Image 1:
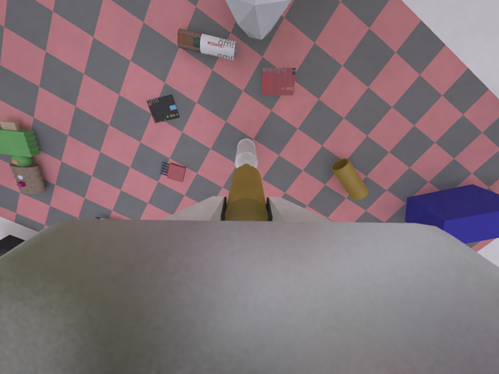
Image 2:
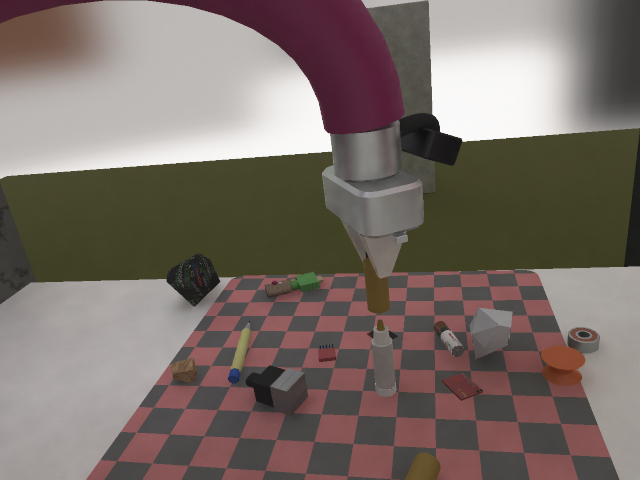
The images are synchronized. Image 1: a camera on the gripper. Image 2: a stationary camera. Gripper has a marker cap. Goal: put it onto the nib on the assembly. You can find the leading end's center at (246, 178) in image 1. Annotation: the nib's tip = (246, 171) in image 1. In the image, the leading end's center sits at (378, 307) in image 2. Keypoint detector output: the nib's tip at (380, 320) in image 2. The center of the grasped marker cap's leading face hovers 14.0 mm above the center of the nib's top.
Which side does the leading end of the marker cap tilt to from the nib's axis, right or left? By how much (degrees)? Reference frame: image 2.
0 degrees

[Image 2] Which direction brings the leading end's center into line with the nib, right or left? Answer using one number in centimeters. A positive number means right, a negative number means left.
0.0

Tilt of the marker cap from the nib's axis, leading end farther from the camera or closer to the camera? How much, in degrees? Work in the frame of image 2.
0 degrees
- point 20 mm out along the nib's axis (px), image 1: (246, 182)
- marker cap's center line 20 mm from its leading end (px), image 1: (246, 191)
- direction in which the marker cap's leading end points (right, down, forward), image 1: [0.00, -0.41, 0.91]
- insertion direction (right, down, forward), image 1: [0.00, -0.41, 0.91]
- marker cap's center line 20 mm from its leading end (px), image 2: (377, 288)
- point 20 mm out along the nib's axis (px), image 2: (378, 301)
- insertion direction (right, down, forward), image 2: [0.12, 0.91, 0.39]
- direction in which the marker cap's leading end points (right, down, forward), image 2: [0.12, 0.91, 0.39]
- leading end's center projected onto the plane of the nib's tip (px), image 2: (380, 320)
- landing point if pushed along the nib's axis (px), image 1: (246, 171)
